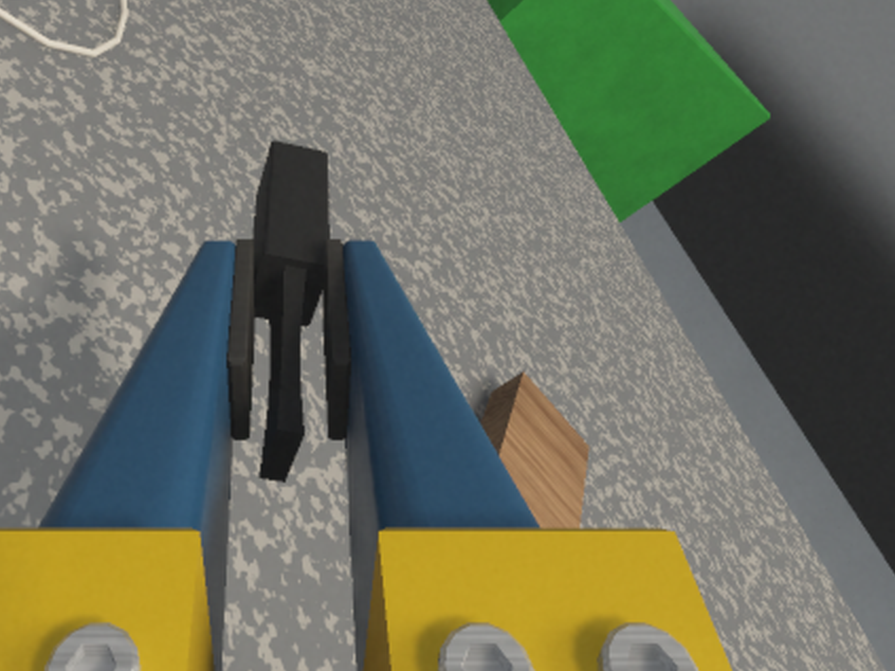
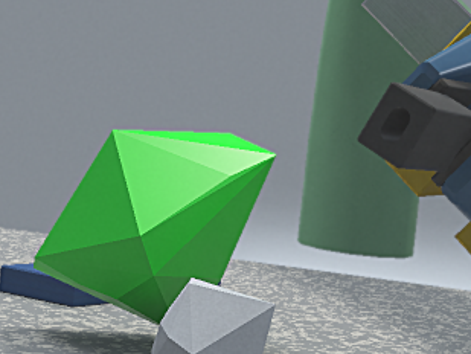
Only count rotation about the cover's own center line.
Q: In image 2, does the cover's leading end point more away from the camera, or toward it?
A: Toward
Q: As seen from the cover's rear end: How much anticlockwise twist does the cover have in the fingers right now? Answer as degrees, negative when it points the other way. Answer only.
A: -14
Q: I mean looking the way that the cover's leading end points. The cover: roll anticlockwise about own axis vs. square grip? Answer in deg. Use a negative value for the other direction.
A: -14
